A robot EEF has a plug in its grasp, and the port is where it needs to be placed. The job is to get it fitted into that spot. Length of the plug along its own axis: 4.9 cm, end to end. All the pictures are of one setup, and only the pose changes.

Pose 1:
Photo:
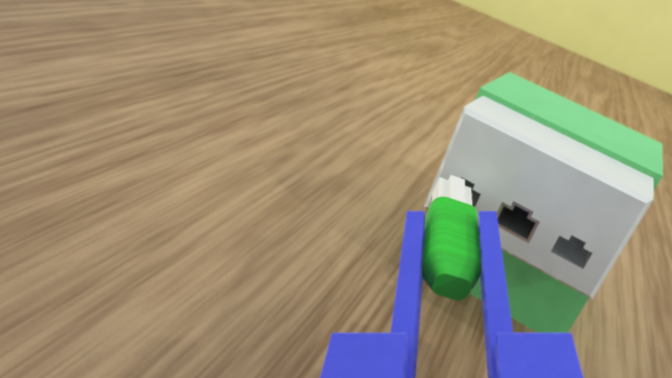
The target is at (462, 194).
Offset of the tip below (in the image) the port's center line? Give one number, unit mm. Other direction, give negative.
-2.1

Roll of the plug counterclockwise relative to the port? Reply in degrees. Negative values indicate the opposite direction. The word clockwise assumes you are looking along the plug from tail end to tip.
-1

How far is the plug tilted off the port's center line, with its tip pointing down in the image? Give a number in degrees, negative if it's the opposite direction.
-10

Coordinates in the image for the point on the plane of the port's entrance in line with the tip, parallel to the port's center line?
(454, 187)

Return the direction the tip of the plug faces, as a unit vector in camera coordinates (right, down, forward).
[0.00, -0.45, 0.89]

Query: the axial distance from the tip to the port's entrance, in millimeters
2.6

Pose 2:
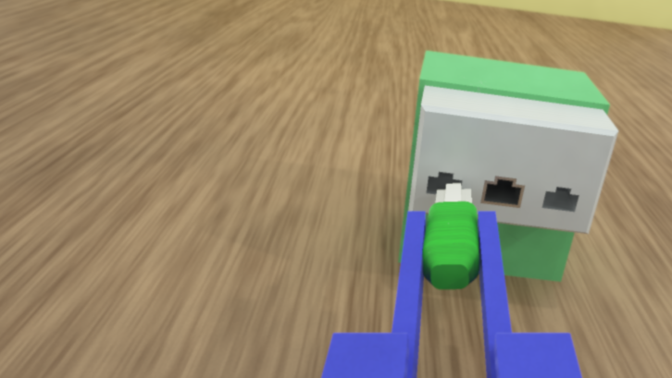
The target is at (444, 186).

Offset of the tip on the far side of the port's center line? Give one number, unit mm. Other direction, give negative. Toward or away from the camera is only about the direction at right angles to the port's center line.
2.7

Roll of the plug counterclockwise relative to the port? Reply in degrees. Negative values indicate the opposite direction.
11

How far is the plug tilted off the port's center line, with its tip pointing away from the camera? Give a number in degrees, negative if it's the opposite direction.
5

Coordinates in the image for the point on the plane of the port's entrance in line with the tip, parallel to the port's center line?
(454, 193)

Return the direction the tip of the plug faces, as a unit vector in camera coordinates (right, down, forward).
[0.03, -0.33, 0.94]

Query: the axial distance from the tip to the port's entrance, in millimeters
3.0

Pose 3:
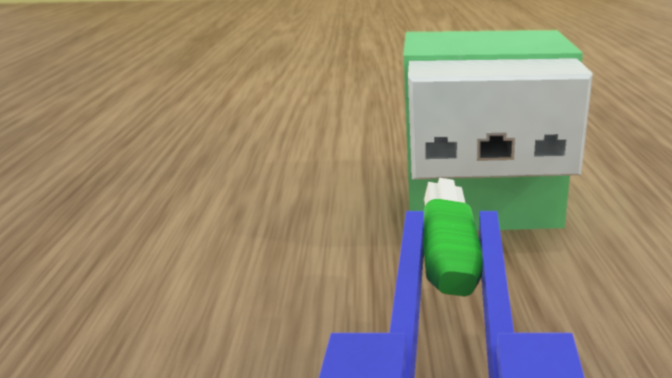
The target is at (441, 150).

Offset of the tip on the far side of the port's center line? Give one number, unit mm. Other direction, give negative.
6.3

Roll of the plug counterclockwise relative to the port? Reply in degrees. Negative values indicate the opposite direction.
-13

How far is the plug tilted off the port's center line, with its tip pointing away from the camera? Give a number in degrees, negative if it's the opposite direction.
0

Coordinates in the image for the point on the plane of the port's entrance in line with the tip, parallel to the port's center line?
(440, 165)

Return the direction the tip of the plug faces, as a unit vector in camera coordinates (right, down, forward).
[-0.09, -0.41, 0.91]

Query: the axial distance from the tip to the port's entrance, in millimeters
21.0

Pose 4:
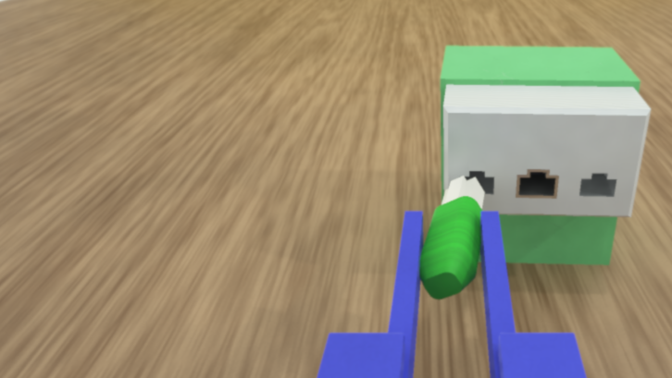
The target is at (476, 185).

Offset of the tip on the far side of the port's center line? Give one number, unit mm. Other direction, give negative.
1.2

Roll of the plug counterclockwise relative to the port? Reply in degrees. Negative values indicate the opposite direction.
30

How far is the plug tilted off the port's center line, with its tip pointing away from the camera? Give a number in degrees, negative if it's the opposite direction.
0

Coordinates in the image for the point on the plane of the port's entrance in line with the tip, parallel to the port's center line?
(465, 188)

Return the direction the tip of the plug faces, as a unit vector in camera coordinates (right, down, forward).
[0.14, -0.44, 0.89]

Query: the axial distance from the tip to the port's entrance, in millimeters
1.6

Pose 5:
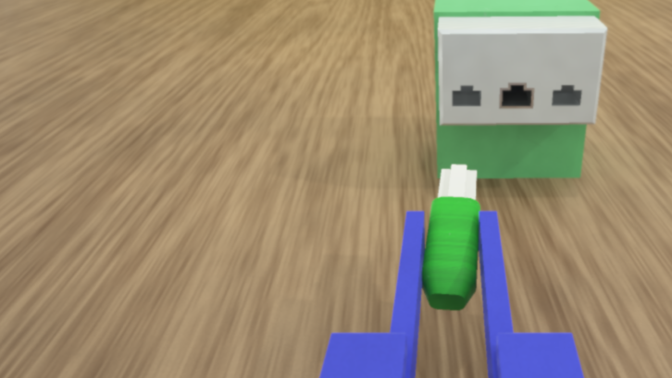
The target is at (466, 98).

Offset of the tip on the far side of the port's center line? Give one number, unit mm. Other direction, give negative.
8.9

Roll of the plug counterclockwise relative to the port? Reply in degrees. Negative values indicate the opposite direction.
0

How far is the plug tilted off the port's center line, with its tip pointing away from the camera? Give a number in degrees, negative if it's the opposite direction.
-14

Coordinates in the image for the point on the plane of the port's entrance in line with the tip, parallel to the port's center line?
(457, 118)

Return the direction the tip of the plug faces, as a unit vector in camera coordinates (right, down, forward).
[0.08, -0.65, 0.76]

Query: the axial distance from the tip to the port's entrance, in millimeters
49.1

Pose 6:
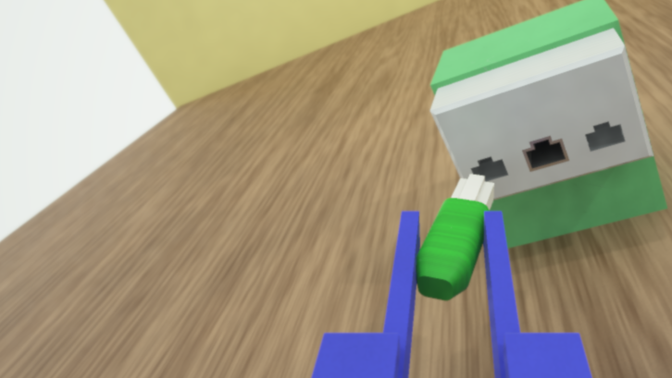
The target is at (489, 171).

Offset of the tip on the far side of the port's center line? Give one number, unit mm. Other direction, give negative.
1.0

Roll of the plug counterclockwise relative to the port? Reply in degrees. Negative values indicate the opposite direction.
-22

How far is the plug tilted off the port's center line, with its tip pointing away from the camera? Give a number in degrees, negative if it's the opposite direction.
-2

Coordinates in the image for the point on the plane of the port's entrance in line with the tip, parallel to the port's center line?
(479, 173)

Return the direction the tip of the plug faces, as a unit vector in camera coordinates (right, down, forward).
[0.27, -0.48, 0.84]

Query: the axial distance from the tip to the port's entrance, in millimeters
10.3

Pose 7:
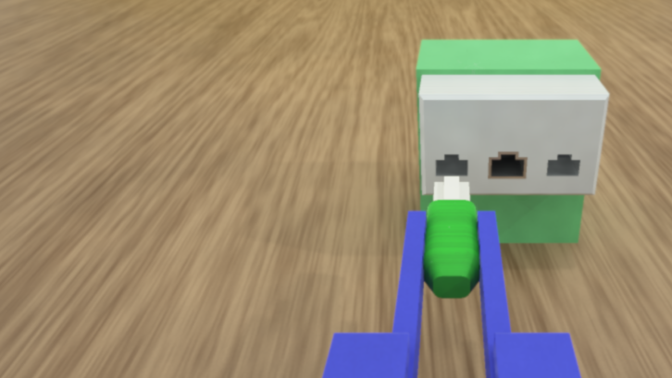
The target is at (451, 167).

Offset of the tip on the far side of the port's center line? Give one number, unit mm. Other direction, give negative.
0.0

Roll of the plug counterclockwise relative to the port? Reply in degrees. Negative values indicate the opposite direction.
0

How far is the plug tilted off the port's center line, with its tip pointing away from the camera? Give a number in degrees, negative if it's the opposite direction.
0

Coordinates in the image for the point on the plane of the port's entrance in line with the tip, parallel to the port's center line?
(451, 167)

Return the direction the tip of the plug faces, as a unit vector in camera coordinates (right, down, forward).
[0.00, -0.45, 0.89]

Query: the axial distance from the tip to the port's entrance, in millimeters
15.7

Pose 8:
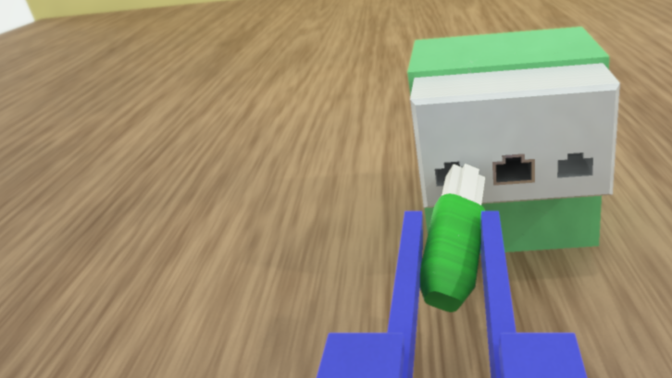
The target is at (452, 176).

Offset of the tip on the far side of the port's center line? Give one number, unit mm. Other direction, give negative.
-0.6

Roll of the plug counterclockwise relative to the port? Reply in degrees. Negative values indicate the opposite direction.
-28

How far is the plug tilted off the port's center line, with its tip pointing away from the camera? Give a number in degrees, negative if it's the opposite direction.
-14

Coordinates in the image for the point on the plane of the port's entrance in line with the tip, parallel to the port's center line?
(465, 174)

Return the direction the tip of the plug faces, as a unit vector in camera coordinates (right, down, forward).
[0.14, -0.65, 0.75]

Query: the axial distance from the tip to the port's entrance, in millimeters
1.2
